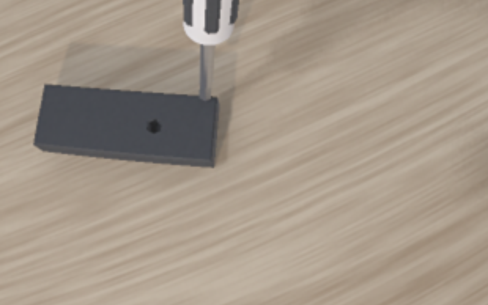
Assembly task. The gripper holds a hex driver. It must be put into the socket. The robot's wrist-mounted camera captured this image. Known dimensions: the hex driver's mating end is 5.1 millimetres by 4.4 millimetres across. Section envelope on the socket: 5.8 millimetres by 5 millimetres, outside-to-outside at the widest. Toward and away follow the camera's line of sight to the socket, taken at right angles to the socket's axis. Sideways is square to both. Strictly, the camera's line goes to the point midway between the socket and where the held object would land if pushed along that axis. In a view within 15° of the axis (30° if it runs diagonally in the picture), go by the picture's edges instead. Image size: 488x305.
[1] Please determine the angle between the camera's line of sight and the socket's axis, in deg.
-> 19 deg

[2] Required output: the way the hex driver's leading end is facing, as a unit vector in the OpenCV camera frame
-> [-0.12, 0.59, 0.80]

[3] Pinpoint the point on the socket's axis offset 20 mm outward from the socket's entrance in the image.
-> (143, 110)

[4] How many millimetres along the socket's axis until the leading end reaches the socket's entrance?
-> 2.0 mm

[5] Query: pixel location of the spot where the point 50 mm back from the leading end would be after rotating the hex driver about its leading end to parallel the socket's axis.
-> (188, 41)

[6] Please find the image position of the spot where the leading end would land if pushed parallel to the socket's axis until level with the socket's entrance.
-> (205, 97)

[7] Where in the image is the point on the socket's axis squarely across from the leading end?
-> (153, 124)

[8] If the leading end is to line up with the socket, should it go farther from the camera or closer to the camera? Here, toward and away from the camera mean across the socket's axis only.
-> Closer

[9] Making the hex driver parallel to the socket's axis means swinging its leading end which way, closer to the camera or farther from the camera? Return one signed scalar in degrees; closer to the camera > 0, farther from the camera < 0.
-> -6

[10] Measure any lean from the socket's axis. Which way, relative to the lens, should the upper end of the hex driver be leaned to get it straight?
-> Toward the lens

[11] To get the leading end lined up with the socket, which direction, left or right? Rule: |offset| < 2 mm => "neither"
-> Left

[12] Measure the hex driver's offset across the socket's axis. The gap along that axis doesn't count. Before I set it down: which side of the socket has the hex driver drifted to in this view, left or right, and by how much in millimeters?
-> Right, 22.6 millimeters

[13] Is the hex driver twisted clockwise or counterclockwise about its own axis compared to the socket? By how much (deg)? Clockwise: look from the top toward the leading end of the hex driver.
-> Unclear from this view: somewhere between 10 deg clockwise and 20 deg counterclockwise. A closer look or another angle would help.

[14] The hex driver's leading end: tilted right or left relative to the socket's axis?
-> Left

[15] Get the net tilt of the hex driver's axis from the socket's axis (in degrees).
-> 12 deg
